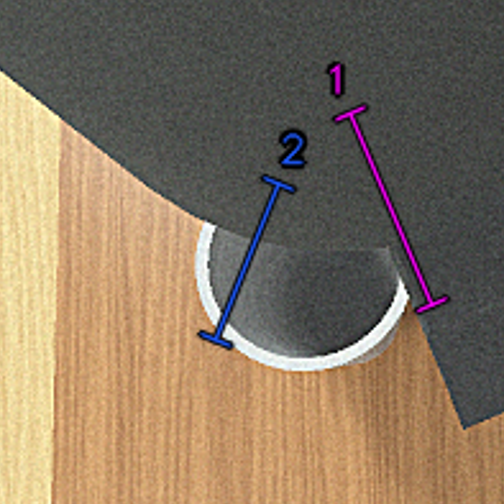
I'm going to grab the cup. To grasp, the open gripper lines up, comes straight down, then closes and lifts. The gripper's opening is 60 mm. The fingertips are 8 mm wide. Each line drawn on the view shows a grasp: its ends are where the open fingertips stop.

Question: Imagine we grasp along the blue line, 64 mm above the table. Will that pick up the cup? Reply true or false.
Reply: false
